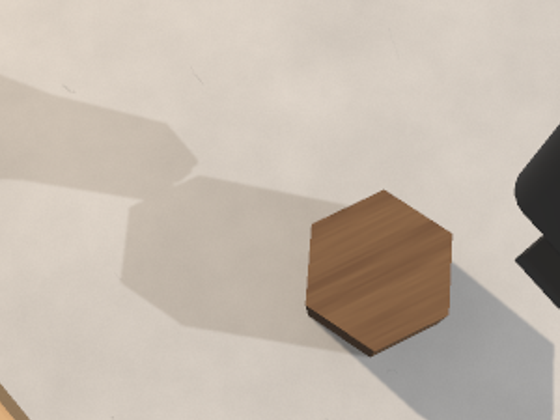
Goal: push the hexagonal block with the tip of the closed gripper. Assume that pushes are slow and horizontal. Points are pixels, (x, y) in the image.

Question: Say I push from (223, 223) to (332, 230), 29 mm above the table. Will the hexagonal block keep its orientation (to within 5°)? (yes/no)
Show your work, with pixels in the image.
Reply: In the image, it goes mostly right.
The center of mass is at (376, 276). Projected to the push's height, it's at (378, 271).
The push's line passes above the center of mass.
Pushing right, above the center of mass, turns it clockwise.
Answer: no
